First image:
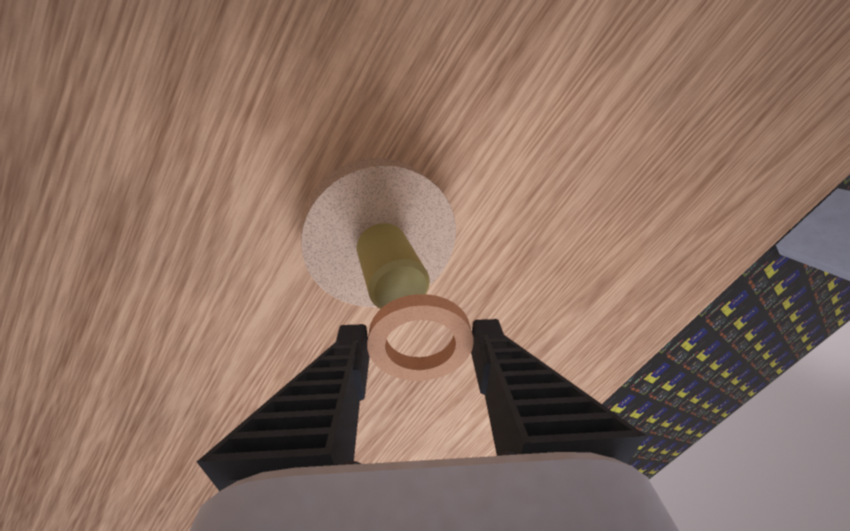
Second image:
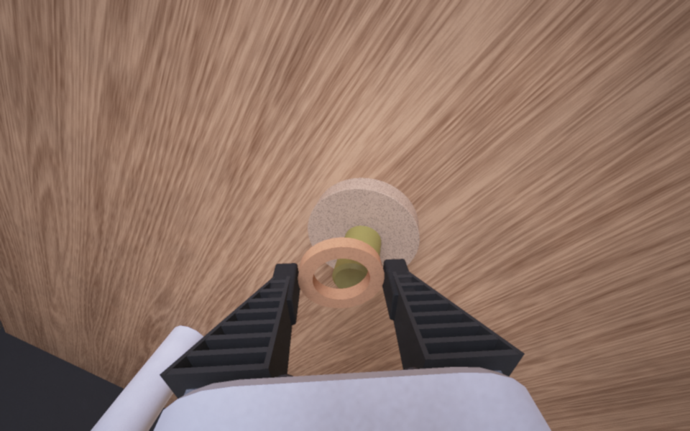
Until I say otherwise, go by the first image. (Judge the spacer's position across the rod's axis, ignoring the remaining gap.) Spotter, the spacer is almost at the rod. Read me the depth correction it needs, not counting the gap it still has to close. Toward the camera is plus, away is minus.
+18.4 mm

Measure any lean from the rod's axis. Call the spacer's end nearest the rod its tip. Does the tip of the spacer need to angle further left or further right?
Further left
